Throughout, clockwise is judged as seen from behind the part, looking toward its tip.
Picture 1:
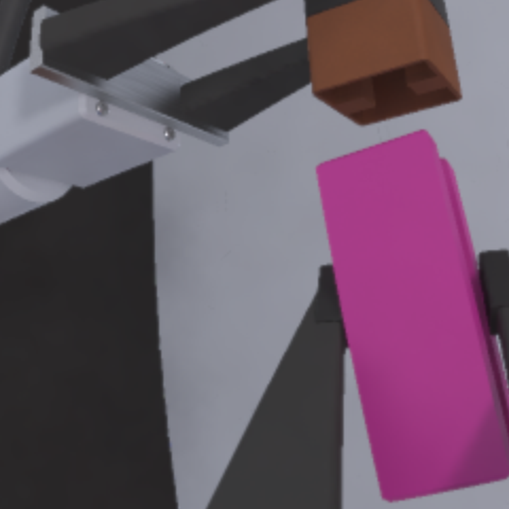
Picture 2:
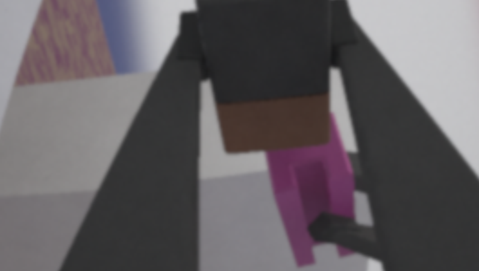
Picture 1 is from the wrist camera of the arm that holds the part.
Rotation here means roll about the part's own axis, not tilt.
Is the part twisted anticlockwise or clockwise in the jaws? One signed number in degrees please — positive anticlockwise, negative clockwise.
+15
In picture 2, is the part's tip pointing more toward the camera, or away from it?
Toward
